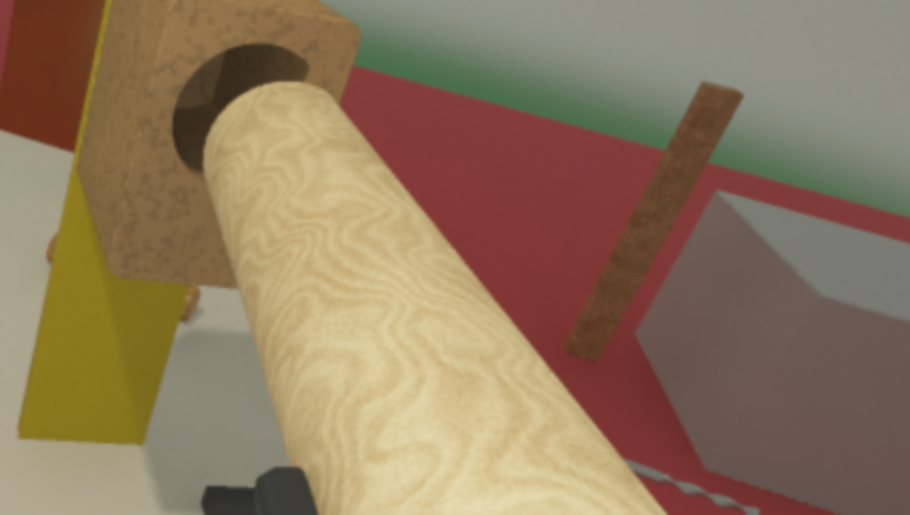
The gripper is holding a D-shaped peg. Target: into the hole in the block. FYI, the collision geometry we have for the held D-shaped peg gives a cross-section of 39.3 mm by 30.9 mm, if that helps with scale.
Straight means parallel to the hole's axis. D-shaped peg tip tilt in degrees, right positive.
8.7

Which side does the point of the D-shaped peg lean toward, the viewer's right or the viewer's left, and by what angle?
The viewer's right, 8.7°

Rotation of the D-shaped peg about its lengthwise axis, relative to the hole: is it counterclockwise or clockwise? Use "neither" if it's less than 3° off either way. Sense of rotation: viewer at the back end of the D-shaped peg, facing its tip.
Counterclockwise

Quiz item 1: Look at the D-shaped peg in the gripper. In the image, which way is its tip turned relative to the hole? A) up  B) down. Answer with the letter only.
B

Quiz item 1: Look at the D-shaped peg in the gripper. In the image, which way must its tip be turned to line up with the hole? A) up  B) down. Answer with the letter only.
A

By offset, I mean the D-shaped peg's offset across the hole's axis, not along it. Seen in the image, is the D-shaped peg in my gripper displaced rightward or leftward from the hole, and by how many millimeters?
Rightward, 2.1 mm

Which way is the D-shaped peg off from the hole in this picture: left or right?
right
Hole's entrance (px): [248, 119]
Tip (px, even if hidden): [280, 155]
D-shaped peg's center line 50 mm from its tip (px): [328, 246]
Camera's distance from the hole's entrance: 24.2 cm
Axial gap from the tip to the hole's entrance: 20.6 mm
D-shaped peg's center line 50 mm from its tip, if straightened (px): [363, 254]
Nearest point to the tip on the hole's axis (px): [273, 149]
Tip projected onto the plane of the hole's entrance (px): [255, 125]
